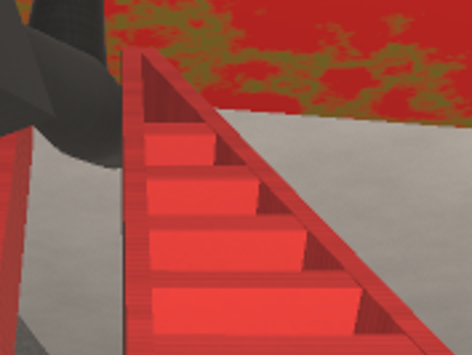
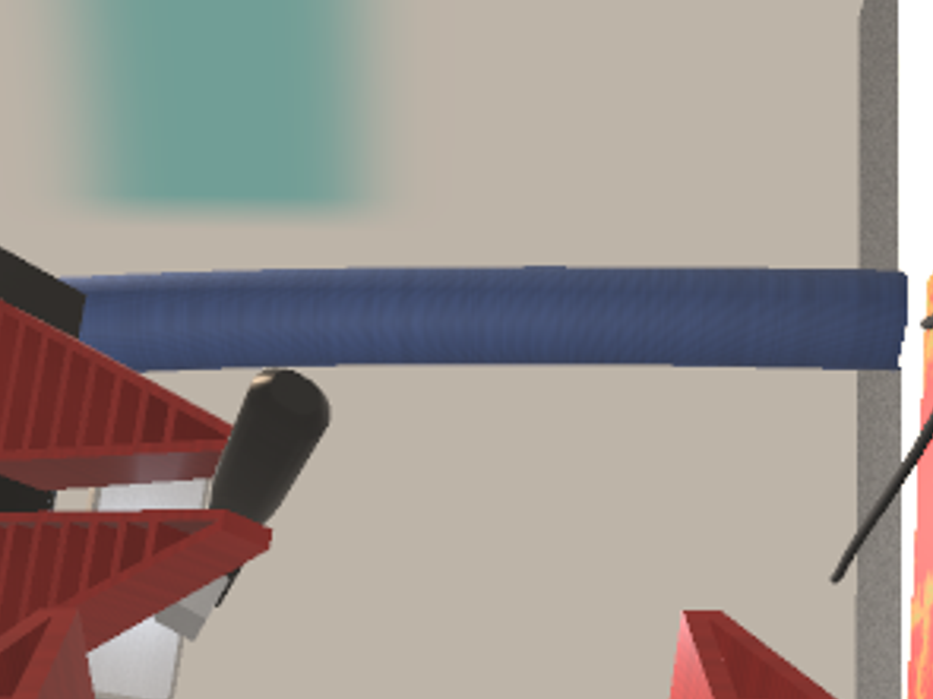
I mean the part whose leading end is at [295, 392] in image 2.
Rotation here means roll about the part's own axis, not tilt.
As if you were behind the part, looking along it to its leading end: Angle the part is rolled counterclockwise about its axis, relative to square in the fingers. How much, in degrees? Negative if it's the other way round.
+19.7

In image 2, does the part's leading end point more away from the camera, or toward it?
Toward

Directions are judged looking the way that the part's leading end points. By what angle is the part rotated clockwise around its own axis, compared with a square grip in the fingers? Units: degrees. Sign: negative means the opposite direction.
-19.7

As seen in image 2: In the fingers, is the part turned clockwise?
Yes

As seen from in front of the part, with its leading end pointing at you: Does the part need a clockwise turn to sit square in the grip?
No
